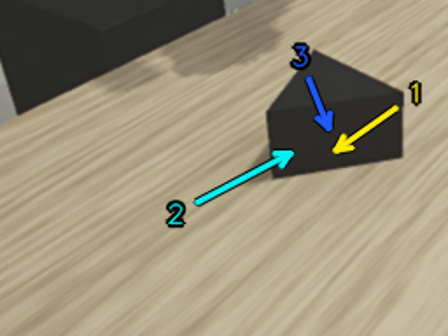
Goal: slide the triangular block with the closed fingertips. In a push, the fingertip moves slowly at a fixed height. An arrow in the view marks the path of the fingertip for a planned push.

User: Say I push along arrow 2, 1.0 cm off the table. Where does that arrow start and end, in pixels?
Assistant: From (197, 202) to (290, 153)

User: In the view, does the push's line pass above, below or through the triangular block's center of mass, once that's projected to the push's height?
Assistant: Through it

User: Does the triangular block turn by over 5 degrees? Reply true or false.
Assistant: false
